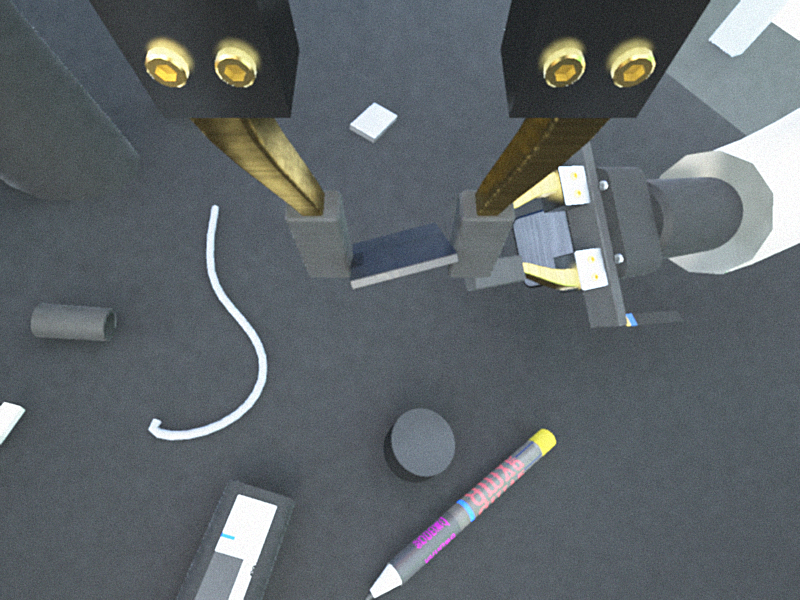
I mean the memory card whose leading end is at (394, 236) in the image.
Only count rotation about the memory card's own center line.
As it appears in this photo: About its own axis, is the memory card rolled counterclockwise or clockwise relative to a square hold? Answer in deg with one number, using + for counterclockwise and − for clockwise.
+14
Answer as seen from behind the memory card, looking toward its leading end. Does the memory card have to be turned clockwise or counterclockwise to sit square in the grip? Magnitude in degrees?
clockwise, 14°
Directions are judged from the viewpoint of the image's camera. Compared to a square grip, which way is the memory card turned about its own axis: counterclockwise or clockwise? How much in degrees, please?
counterclockwise, 14°
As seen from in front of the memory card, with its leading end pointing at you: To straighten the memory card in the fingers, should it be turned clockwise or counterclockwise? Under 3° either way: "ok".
counterclockwise
